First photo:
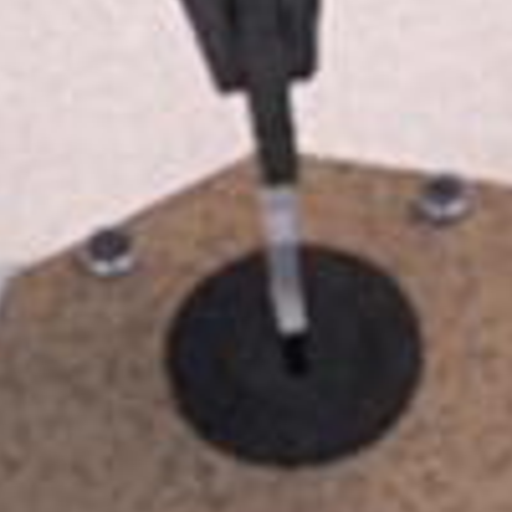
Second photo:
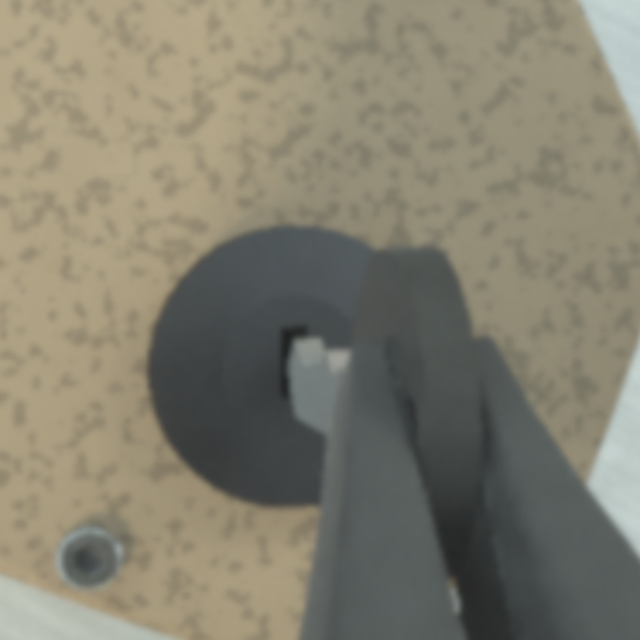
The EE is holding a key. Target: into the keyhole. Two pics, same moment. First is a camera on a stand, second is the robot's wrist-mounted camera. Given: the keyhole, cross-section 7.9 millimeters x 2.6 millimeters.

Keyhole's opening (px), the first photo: (293, 346)
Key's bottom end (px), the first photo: (290, 322)
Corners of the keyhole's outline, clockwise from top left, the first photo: (275, 318), (300, 314), (311, 374), (286, 379)
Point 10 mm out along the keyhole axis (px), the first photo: (285, 288)
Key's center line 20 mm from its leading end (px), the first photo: (277, 199)
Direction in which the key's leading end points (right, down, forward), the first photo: [-0.01, 0.58, 0.81]
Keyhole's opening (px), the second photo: (294, 367)
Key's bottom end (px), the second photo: (302, 372)
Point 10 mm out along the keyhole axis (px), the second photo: (316, 376)
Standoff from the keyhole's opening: 4.1 mm
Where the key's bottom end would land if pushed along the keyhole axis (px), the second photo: (294, 368)
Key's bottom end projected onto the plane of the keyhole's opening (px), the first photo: (293, 345)
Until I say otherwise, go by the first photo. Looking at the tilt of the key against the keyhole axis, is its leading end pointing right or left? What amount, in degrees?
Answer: 1° left
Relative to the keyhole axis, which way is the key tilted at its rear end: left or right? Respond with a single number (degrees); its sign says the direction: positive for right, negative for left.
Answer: 1
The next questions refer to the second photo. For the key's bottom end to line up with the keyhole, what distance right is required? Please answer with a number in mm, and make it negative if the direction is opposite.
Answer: 0.1
